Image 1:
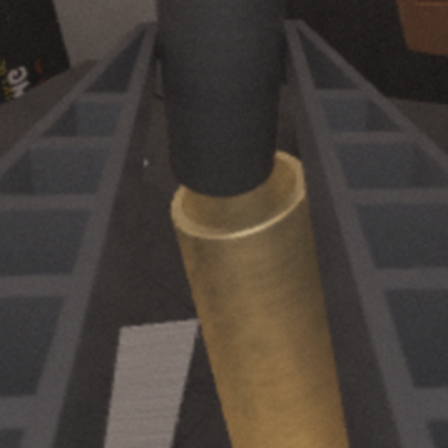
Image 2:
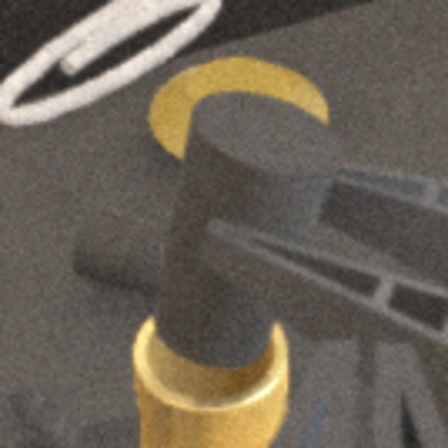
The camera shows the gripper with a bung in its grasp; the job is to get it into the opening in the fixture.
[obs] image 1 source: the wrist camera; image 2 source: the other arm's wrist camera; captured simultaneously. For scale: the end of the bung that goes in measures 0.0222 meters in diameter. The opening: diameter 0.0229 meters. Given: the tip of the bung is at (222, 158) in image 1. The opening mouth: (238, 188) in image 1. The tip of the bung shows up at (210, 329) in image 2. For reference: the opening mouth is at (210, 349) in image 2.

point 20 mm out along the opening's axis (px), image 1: (213, 90)
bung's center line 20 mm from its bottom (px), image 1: (221, 65)
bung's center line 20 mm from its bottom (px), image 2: (238, 232)
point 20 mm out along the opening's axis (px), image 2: (207, 266)
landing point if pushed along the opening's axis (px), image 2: (211, 356)
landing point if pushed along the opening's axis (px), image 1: (231, 192)
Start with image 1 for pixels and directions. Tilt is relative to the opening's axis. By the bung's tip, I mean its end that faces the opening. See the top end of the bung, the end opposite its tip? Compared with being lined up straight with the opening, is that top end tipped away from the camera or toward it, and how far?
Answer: Toward the camera, 11.9 degrees.
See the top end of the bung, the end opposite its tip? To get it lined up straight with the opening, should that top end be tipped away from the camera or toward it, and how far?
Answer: Away from the camera, 11.9 degrees.
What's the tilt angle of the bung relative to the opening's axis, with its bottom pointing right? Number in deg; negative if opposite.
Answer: -11.6
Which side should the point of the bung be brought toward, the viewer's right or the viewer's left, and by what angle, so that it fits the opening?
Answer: The viewer's right, 11.6°
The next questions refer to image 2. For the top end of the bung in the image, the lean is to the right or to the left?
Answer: right
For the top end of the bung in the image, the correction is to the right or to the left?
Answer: left
